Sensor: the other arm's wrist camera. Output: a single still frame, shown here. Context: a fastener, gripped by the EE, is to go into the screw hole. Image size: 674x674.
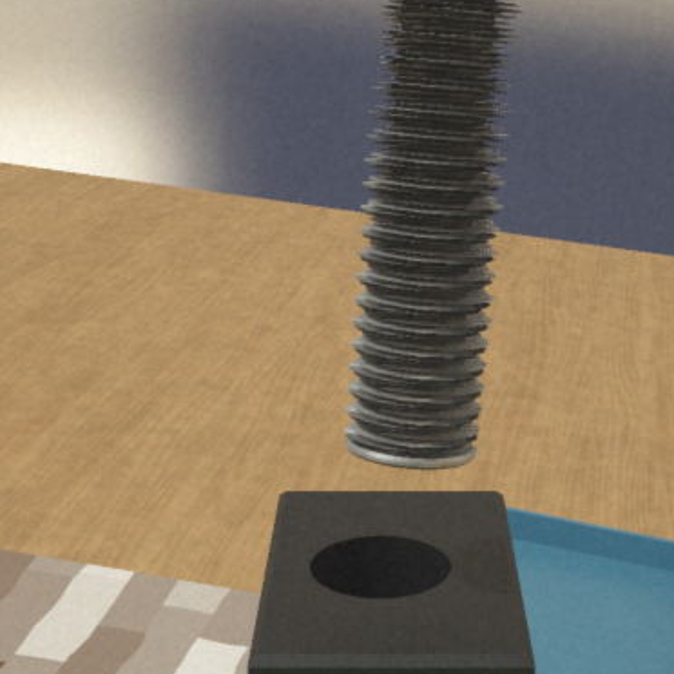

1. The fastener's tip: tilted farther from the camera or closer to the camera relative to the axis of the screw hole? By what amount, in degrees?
6.3 degrees closer
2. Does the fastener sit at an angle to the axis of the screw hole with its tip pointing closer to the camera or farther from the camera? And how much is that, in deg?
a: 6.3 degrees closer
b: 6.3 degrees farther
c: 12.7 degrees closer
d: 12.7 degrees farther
a
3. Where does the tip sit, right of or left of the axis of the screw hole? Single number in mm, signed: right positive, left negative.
2
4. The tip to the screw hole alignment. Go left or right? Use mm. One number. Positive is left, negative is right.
2
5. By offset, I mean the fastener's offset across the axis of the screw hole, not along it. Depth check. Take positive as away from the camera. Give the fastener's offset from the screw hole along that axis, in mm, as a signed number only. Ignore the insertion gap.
-3
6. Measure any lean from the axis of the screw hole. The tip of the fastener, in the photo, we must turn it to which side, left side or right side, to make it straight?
right
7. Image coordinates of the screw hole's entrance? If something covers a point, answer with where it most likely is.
[380, 565]
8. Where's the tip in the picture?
[409, 451]
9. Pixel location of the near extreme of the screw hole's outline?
[379, 598]
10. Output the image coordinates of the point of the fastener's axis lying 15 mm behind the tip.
[428, 244]
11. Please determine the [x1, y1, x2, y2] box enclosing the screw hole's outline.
[309, 536, 450, 598]
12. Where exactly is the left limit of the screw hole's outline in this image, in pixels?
[309, 565]
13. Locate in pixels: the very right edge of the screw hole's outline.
[451, 565]
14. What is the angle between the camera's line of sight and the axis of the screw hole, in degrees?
63.6
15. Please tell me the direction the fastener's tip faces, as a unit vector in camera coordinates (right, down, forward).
[-0.08, 0.96, 0.28]
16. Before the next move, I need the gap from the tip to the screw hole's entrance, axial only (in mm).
11
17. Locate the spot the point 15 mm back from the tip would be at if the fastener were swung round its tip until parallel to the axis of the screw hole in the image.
[411, 248]
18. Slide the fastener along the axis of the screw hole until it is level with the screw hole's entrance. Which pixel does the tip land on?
[409, 585]
